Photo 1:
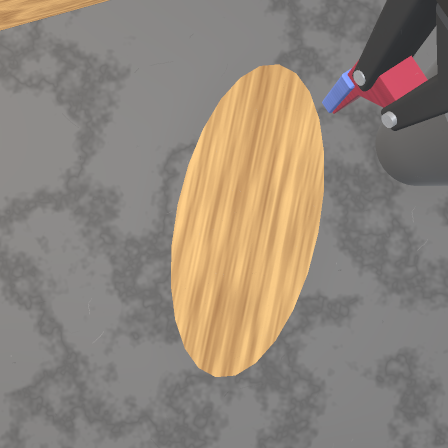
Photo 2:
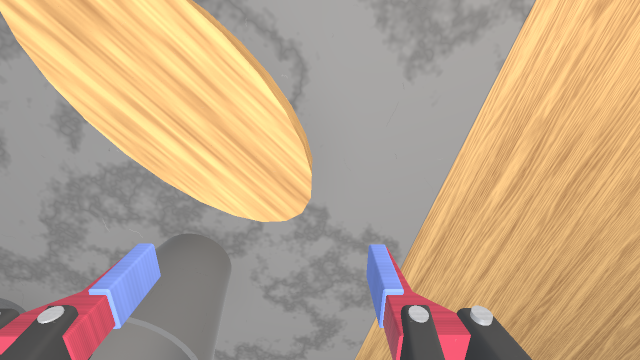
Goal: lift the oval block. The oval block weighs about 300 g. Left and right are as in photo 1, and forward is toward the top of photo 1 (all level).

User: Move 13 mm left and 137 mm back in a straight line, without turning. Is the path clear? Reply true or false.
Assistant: true
